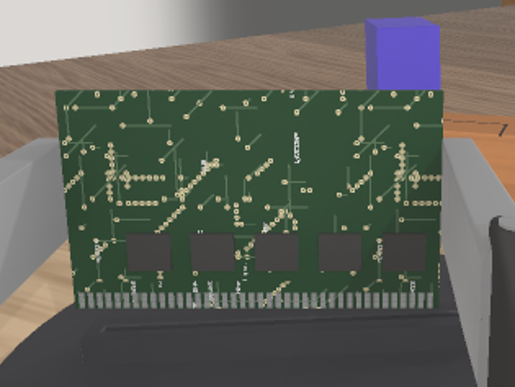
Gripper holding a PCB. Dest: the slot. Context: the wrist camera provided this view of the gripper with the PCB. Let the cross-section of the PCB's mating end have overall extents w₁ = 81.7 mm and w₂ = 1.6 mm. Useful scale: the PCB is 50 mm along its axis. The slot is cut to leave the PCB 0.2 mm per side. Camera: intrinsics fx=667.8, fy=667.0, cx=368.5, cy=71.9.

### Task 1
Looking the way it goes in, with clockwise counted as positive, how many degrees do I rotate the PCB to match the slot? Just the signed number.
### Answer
-1.7
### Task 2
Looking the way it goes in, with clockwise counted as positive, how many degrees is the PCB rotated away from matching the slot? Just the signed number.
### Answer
+1.7
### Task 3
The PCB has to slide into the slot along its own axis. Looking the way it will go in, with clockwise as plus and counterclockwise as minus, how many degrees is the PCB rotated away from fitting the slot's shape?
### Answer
+1.7°
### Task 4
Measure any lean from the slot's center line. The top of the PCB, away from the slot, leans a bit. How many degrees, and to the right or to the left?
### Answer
1.5° to the right
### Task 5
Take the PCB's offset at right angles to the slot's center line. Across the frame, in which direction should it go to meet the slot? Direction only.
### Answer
right
